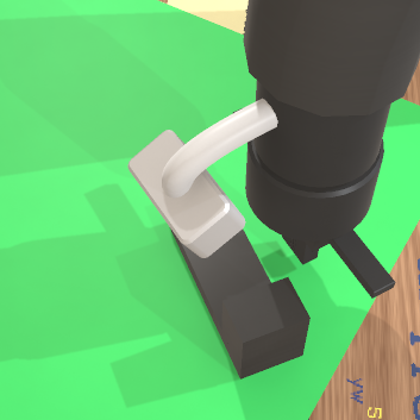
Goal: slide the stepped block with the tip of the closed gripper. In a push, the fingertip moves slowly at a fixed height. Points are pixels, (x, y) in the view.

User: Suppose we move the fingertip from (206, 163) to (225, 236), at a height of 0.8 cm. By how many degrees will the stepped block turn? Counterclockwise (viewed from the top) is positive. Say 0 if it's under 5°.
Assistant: 0

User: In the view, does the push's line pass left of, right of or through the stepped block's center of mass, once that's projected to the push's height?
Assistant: Through it

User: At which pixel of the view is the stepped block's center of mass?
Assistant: (245, 298)
